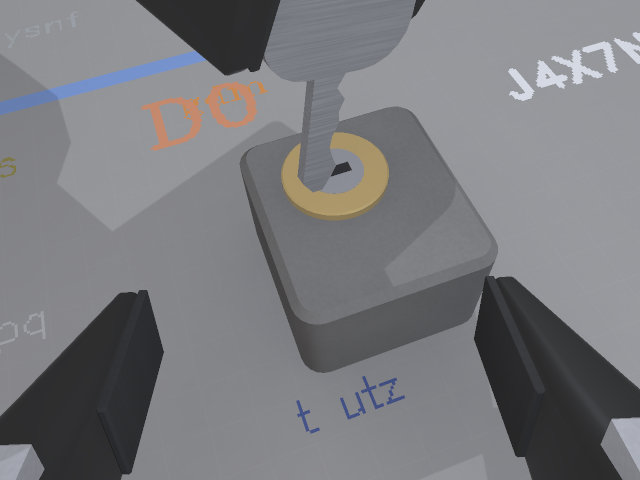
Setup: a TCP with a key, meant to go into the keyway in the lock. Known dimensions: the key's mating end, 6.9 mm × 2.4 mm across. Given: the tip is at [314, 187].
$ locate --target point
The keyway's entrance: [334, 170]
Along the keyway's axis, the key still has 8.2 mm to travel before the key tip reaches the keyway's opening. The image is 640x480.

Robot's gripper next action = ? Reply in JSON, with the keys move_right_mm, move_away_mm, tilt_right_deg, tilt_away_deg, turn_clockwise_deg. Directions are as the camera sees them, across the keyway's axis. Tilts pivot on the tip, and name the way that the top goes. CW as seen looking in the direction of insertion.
{"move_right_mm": 4.3, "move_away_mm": 10.8, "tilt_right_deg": -9, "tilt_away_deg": -7, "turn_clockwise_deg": 8}
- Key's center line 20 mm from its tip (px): [325, 102]
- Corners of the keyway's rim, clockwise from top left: [317, 170], [347, 161], [352, 170], [321, 179]
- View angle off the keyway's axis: 40°
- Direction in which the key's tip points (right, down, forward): [-0.10, 0.65, 0.76]
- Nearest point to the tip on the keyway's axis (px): [333, 144]
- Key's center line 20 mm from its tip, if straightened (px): [308, 111]
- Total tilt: 11°
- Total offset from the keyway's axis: 11.6 mm
